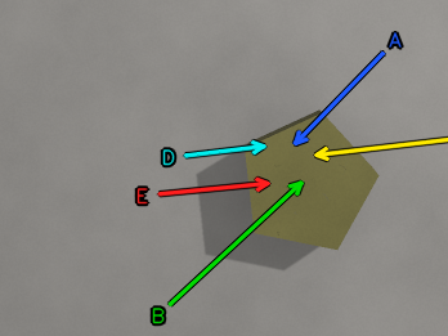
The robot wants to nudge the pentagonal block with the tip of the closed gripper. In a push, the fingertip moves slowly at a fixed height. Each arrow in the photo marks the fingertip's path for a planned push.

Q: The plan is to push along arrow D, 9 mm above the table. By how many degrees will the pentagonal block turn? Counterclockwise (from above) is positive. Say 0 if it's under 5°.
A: -17
